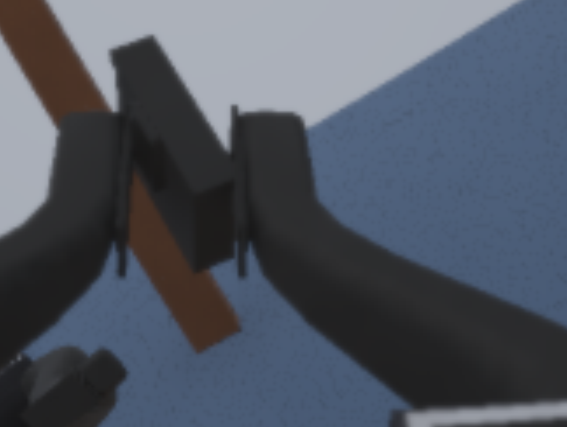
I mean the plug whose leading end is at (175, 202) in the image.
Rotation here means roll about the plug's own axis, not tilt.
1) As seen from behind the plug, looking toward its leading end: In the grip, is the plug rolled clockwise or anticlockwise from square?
anticlockwise

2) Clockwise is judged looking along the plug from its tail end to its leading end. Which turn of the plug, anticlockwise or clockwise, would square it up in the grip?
clockwise
